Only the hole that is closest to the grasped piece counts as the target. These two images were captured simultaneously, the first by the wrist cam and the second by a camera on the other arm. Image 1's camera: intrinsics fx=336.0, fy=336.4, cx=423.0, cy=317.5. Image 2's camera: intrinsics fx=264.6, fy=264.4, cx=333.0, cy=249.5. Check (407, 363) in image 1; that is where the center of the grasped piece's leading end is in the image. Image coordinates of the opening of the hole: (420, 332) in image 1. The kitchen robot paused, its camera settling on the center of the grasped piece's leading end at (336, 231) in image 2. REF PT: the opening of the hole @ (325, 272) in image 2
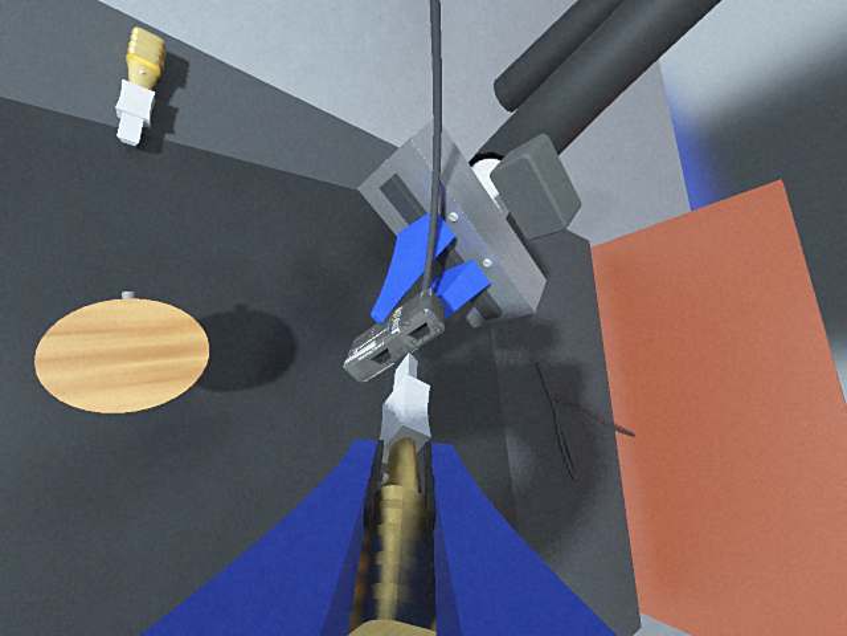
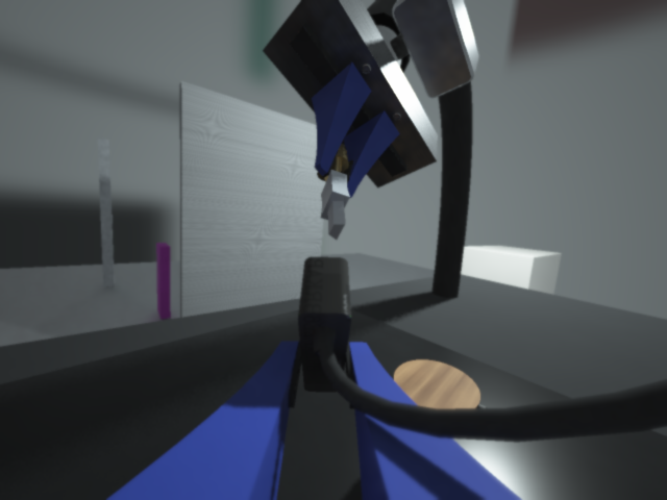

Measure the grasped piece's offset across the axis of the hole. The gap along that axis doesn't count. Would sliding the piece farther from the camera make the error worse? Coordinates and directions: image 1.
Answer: No
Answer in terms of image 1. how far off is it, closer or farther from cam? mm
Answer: closer, 1.8 mm
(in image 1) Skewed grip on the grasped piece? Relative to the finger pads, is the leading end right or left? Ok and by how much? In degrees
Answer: 0 degrees
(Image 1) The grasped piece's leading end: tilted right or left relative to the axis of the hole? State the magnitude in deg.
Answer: left, 2 degrees
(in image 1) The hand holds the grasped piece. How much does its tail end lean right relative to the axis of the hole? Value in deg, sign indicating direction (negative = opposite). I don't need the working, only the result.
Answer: 2
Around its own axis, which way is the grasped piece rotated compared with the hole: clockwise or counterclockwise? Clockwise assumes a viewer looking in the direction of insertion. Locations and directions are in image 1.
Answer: counterclockwise
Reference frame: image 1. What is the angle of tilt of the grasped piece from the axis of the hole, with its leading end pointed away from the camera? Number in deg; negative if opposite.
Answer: 0
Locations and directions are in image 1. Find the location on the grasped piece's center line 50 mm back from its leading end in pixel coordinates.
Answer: (399, 493)
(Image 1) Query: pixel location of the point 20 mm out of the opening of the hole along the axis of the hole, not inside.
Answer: (418, 360)
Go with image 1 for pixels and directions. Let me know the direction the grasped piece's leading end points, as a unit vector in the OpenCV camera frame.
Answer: [0.00, -0.50, 0.87]
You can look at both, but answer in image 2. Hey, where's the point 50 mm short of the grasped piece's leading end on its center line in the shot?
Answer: (332, 173)
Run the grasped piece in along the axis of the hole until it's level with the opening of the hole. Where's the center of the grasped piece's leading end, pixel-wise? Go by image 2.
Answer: (336, 275)
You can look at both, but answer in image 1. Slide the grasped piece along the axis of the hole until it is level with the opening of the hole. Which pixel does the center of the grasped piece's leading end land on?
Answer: (412, 328)
